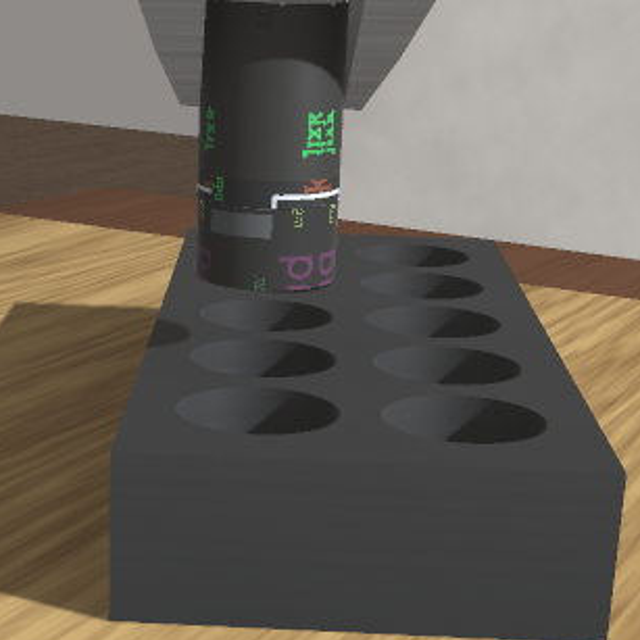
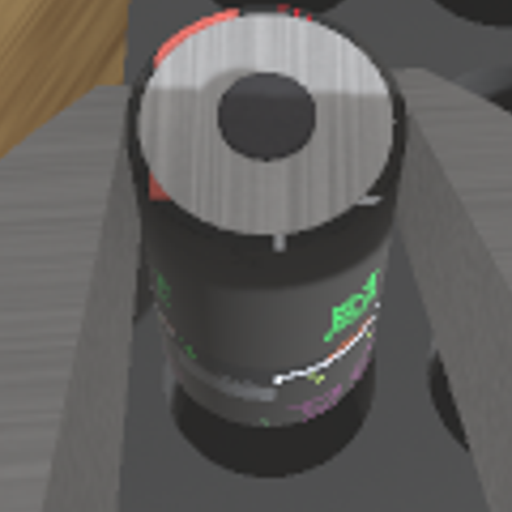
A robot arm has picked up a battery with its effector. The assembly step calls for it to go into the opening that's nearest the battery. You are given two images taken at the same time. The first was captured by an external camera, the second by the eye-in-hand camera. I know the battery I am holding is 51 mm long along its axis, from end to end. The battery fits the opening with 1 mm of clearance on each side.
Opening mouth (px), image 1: (262, 357)
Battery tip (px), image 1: (264, 277)
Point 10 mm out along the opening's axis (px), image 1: (264, 305)
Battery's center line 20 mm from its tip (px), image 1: (268, 169)
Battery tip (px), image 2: (268, 324)
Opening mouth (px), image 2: (270, 373)
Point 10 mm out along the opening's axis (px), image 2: (270, 345)
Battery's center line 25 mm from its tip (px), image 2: (267, 236)
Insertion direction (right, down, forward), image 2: [-0.04, 0.50, 0.87]
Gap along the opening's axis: 1.5 cm
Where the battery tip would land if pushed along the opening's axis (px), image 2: (268, 368)
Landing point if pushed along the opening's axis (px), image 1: (261, 356)
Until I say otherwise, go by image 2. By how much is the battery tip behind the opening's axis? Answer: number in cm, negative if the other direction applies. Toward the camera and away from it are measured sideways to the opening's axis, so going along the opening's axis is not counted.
+0.1
